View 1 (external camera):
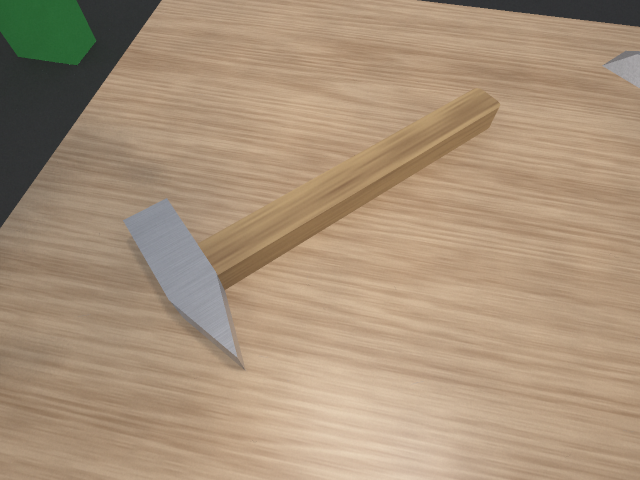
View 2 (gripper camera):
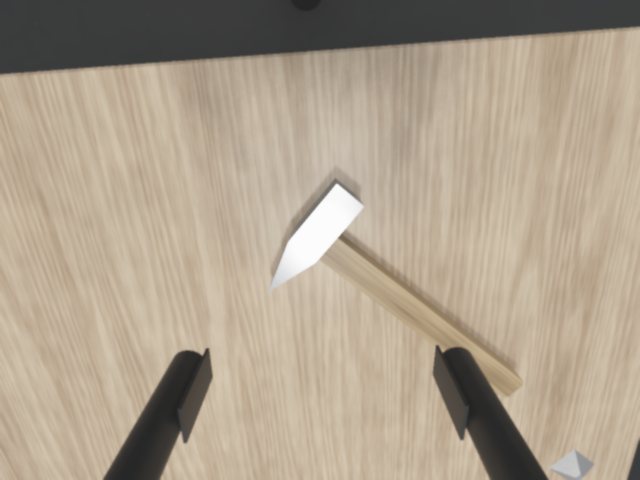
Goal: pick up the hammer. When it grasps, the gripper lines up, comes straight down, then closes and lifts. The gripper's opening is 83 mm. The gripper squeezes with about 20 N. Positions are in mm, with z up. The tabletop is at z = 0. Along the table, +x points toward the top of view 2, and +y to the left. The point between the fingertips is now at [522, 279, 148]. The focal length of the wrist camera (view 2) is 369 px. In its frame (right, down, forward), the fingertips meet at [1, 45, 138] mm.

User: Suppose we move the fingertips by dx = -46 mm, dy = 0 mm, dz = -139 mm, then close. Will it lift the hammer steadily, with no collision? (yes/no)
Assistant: no

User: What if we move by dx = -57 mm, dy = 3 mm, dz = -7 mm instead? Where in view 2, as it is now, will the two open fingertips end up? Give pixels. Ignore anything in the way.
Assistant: [221, 457] and [408, 455]

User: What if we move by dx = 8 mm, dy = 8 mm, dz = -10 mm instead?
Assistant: [195, 327] and [406, 324]

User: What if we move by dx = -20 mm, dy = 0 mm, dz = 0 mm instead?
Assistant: [216, 405] and [428, 402]

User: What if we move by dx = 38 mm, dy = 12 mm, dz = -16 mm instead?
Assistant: [181, 251] and [399, 248]

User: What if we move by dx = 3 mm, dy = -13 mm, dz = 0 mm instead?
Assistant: [244, 354] and [468, 351]

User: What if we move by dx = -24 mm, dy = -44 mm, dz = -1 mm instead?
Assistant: [328, 411] and [537, 409]

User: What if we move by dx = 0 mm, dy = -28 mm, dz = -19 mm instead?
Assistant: [289, 333] and [486, 330]
